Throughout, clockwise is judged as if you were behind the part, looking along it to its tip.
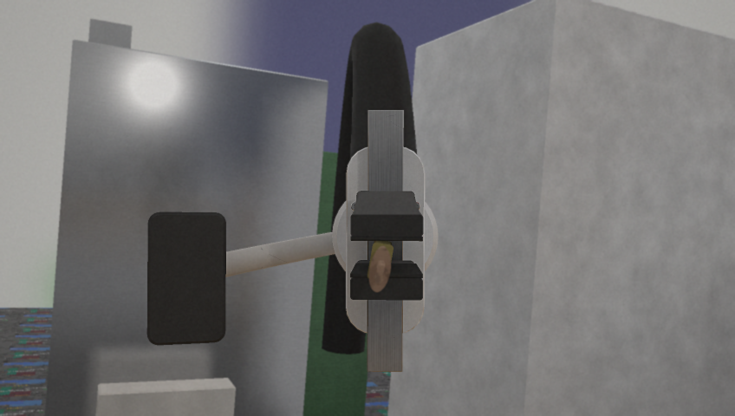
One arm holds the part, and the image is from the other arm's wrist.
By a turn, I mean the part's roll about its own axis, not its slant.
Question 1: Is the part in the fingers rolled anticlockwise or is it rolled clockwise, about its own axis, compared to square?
Anticlockwise
